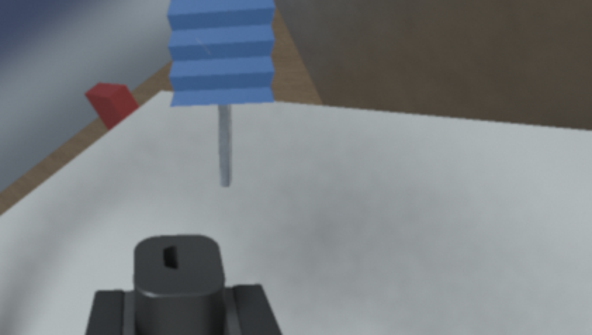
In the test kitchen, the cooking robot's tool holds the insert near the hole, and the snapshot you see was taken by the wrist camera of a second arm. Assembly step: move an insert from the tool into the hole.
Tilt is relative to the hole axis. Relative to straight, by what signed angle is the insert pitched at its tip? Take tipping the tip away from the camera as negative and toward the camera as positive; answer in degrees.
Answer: +16.9°

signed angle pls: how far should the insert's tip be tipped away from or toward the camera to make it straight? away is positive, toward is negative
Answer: +16.9°

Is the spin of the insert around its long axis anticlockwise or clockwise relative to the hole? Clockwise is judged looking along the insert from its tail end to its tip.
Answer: clockwise

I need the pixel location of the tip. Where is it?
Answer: (225,183)

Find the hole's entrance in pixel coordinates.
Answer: (170,257)

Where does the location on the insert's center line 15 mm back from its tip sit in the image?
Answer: (224,91)

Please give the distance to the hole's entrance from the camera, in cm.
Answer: 11.4 cm

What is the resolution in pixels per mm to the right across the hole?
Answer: 5.5

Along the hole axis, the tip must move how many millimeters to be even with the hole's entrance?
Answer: 15 mm

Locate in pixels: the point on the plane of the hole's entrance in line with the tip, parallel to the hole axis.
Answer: (224,255)

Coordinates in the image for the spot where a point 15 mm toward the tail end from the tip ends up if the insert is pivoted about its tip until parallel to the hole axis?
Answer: (227,97)

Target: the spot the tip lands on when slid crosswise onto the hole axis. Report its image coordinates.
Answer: (168,185)
